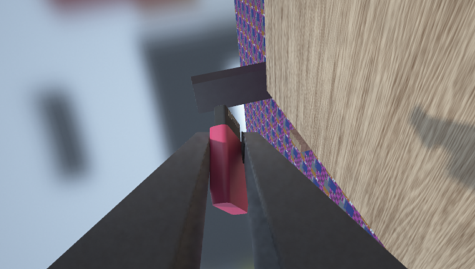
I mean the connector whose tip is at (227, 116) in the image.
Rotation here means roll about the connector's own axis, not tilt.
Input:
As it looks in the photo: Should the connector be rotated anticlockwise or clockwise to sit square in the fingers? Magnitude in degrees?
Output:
22° clockwise

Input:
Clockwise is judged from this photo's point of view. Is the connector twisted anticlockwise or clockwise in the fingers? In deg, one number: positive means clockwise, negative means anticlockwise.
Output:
-22

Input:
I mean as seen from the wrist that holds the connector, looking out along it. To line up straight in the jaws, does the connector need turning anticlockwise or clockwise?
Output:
clockwise

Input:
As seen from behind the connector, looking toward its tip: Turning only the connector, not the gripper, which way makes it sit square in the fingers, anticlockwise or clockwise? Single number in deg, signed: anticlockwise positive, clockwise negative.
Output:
-22
